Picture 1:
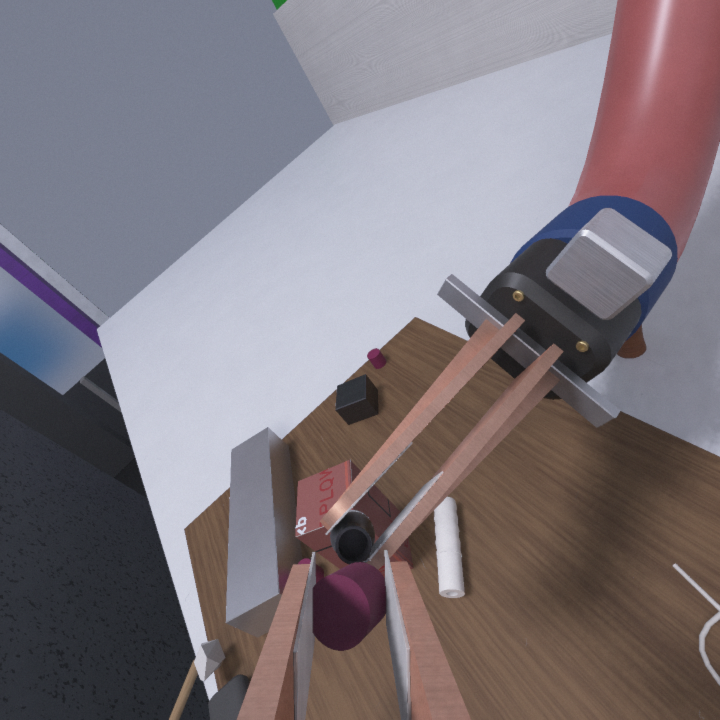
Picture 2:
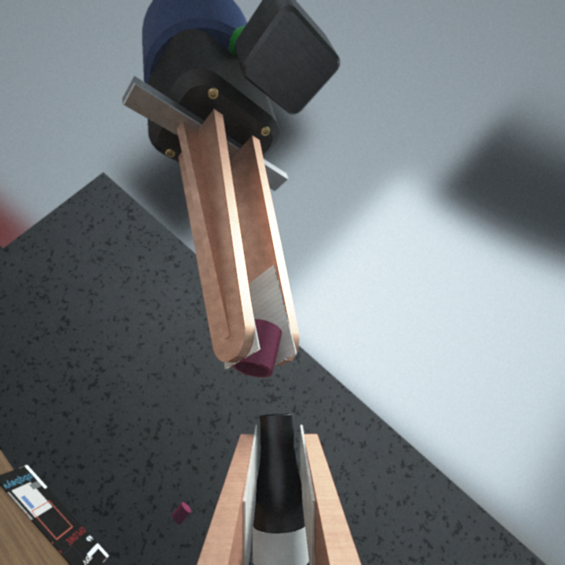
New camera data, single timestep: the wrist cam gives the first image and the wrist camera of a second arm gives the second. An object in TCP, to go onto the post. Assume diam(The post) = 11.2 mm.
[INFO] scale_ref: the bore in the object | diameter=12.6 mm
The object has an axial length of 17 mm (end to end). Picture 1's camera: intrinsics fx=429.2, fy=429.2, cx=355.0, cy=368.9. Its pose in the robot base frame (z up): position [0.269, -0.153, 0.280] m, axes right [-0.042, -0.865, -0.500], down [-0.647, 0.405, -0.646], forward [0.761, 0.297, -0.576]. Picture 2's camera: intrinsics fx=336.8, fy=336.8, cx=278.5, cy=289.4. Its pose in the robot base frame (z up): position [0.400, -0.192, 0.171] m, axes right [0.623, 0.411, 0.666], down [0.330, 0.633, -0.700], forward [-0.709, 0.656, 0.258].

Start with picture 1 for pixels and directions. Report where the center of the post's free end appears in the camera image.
(353, 545)
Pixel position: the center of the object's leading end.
(361, 593)
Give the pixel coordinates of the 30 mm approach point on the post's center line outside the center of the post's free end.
(354, 561)
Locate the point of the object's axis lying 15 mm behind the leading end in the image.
(340, 609)
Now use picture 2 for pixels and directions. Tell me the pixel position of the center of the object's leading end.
(251, 369)
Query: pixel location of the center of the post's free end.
(276, 414)
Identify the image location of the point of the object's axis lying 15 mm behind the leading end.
(261, 333)
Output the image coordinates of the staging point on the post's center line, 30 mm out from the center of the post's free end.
(273, 325)
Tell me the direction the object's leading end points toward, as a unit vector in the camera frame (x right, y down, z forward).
[-0.21, 0.81, -0.54]
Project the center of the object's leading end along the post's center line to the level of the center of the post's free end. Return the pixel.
(252, 414)
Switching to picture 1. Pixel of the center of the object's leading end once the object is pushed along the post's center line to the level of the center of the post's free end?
(360, 581)
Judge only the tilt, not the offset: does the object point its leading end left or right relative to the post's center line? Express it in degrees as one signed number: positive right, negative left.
21
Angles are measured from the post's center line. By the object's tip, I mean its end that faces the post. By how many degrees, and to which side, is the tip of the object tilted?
21° to the right
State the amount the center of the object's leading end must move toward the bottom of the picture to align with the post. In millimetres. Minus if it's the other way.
-10.1
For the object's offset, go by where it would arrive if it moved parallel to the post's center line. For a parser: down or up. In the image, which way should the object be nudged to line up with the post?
up
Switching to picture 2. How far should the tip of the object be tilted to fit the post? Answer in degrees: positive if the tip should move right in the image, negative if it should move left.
+14°
